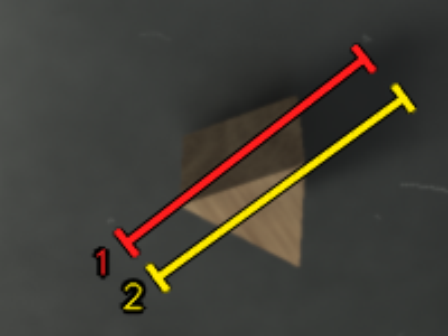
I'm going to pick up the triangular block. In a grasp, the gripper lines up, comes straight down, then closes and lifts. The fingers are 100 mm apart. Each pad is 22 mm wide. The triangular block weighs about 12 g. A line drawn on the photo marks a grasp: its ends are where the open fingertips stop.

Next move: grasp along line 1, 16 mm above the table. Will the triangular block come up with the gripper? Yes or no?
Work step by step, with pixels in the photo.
Open fingertips: (126, 242) and (363, 58)
Way in: clear.
The fingers overlap it by 11 mm from their tips.
Width at the pads: 34 mm
Once gripped, the pads press on it head-on.
Weight: about 12 g
Center of mass: (259, 177), 10 mm horizontally from the middle of where it's gripped
The pads can hold that.
Answer: Yes
